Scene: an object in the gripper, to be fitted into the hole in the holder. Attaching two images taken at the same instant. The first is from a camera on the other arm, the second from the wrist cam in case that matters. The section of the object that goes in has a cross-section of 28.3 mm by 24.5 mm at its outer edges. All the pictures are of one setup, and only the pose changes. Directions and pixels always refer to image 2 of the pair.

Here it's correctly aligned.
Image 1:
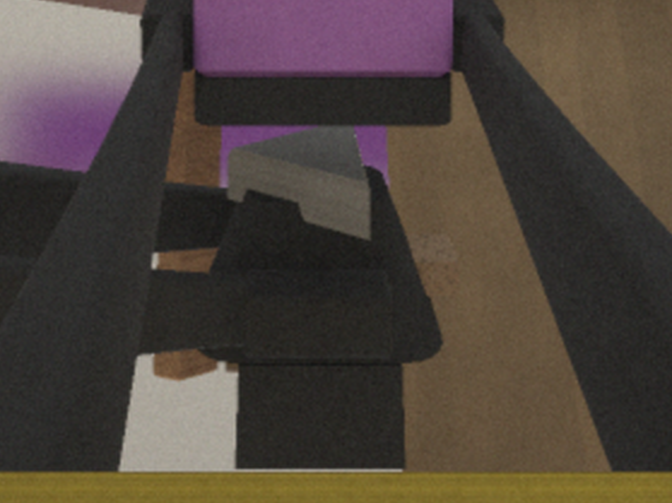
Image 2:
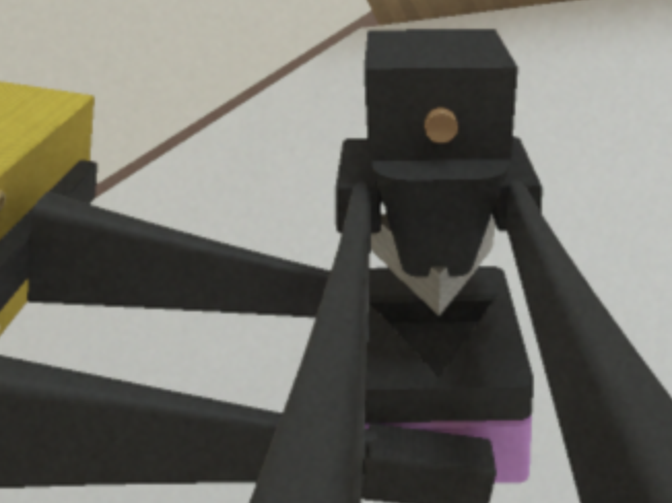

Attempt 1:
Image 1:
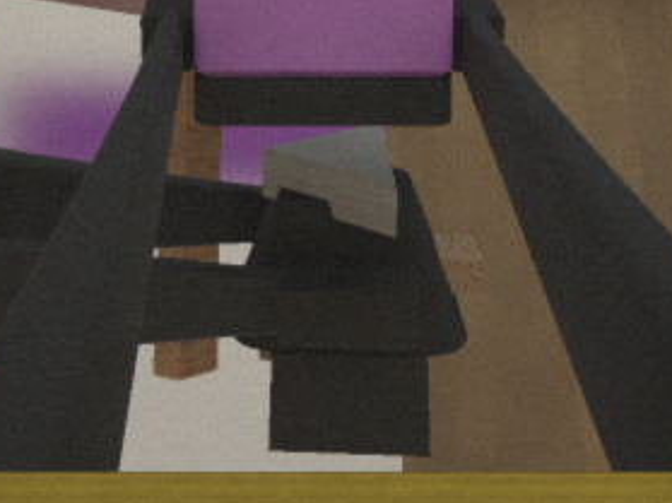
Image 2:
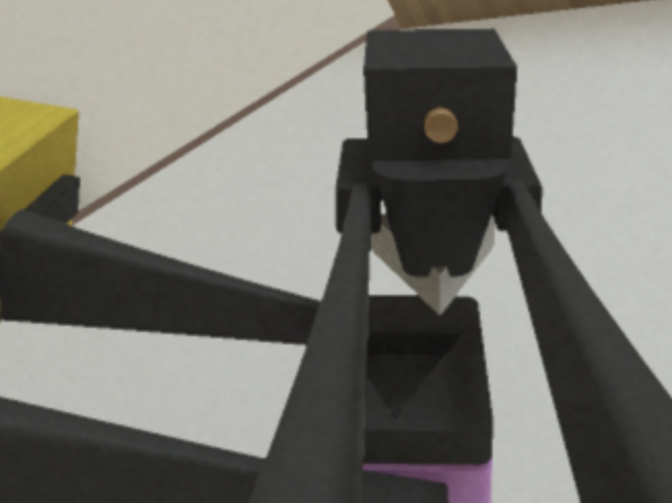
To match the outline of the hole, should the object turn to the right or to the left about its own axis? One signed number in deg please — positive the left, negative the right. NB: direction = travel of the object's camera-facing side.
3
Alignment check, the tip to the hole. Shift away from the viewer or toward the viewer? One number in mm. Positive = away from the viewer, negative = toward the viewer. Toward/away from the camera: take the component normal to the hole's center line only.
-6.3
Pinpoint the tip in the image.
(434, 271)
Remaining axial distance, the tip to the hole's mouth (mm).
15.9 mm
